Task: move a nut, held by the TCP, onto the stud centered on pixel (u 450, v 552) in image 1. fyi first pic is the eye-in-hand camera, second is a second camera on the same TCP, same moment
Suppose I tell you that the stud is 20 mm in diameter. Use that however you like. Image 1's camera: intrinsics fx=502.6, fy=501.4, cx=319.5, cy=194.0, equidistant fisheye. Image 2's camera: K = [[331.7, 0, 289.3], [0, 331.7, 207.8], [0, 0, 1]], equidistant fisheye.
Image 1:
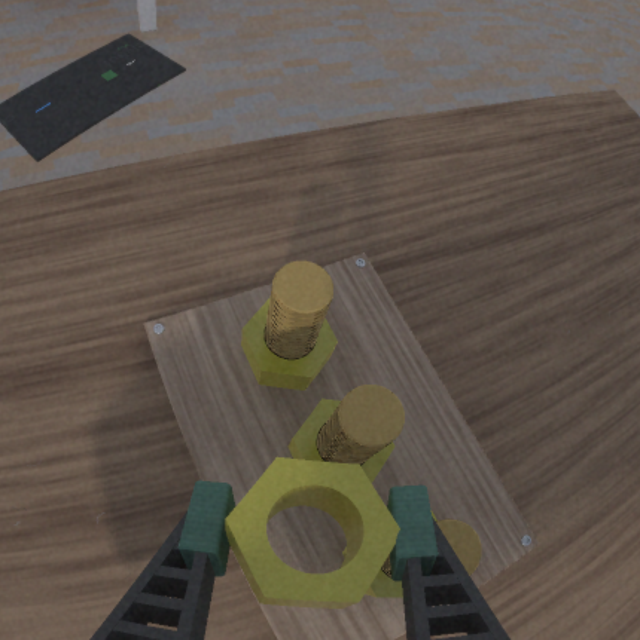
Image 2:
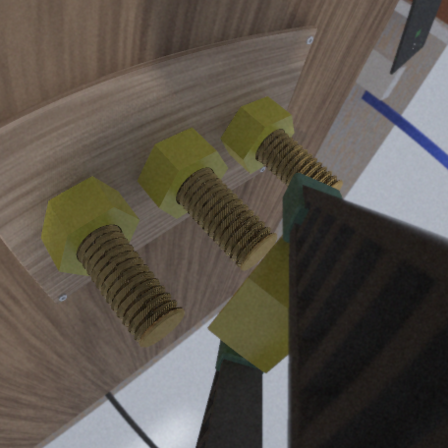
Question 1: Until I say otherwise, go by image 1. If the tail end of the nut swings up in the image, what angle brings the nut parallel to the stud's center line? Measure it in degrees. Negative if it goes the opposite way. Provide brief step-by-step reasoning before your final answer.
Leading end at (304, 544)
10 mm back along its center line: (310, 535)
If it were straight, that would be at (310, 544)
The difference has a component of 8.5 px up in the image
At about 4.26 px/mm, that's 8.5 / 4.26 = 2.0 mm
Its tail end leans asin(2.0 / 10) = 12° that way, so its leading end points down in the image
=> -12
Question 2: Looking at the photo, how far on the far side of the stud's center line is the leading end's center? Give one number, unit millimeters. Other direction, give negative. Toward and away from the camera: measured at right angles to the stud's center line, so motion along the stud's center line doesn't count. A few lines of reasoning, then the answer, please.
Image 1: leading end at (304, 544), stud at (450, 552)
Image 2: leading end at (252, 272), stud at (163, 330)
Let g be the gap along the axis, d the offset away from image 1's camera, and s the offset downward in image 1
s ≈ -2.8 mm
In image 1 it looks -33.8 mm out along the axis: 0.39 g + 0.92 d + 0.02 s = -33.8
In image 2 it looks 3.1 mm out along the axis: 0.97 g + 0.18 d - 0.13 s = 3.1
Solving: g = 10.4 mm, d = -41.1 mm
=> -41.1
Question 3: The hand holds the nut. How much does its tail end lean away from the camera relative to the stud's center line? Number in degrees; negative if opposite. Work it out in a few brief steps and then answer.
Leading end at (304, 544)
10 mm back along its center line: (310, 535)
If it were straight, that would be at (310, 544)
The difference has a component of 0.1 px farther from the camera
At about 4.59 px/mm, that's 0.1 / 4.59 = 0.0 mm
Its tail end leans asin(0.0 / 10) = 0° that way
=> 0
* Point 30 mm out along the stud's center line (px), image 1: (503, 547)
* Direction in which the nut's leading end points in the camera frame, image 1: [-0.17, 0.78, 0.61]
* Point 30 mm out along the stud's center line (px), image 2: (227, 399)
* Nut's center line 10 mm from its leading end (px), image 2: (284, 297)
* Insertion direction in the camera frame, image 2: [-0.71, -0.66, 0.23]
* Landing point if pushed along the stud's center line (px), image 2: (224, 243)
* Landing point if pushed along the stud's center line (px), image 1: (298, 544)
